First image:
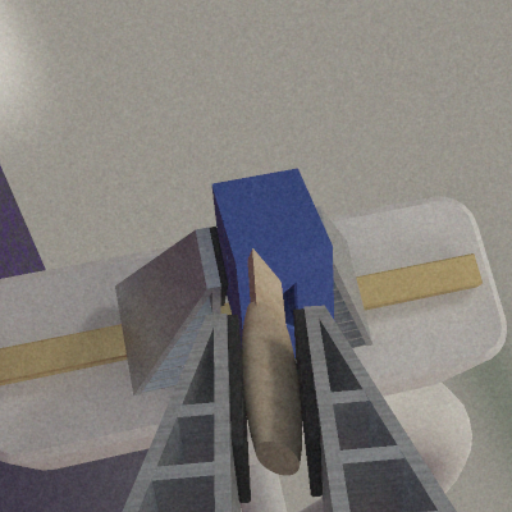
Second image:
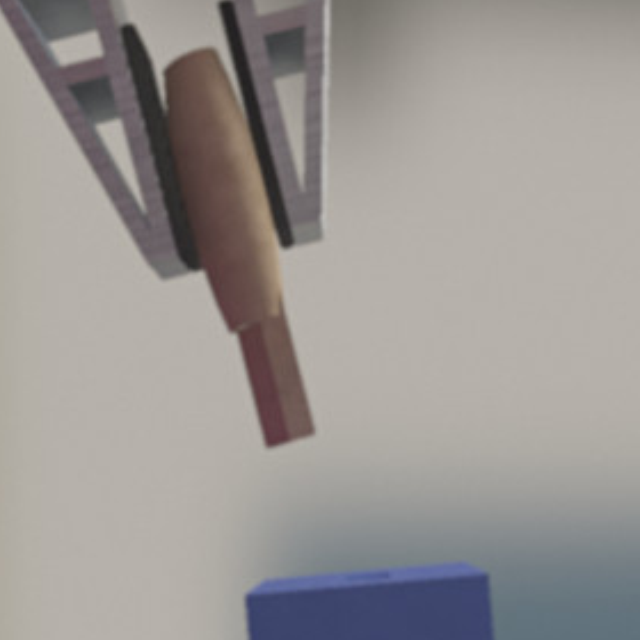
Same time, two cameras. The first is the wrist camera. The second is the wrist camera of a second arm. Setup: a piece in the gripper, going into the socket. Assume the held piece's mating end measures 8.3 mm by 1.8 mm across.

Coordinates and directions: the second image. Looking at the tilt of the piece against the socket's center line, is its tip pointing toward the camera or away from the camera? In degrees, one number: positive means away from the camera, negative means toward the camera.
1

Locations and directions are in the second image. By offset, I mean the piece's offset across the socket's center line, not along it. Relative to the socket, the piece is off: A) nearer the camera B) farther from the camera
B

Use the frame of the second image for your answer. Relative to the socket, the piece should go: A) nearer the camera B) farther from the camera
A

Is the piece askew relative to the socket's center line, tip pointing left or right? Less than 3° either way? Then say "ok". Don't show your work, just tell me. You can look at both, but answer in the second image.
Right

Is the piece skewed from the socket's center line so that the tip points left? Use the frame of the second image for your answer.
No

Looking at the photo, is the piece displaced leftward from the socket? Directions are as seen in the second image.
Yes

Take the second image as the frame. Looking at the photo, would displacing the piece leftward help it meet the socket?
No

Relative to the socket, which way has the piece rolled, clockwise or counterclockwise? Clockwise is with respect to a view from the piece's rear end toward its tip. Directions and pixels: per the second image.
Counterclockwise
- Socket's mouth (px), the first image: (288, 309)
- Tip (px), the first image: (261, 267)
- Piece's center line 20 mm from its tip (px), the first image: (270, 369)
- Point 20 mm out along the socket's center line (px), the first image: (318, 395)
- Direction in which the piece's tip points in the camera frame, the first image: [-0.06, -0.60, 0.80]
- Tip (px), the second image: (287, 443)
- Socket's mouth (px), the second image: (365, 576)
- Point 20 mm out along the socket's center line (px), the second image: (342, 309)
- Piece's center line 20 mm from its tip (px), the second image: (230, 220)
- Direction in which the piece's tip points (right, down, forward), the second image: [0.25, 0.97, 0.03]
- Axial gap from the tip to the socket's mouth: 11.4 mm
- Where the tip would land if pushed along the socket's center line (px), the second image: (298, 573)
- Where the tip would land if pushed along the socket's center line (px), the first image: (246, 221)

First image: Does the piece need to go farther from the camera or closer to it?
Farther from the camera, by 21.6 mm.
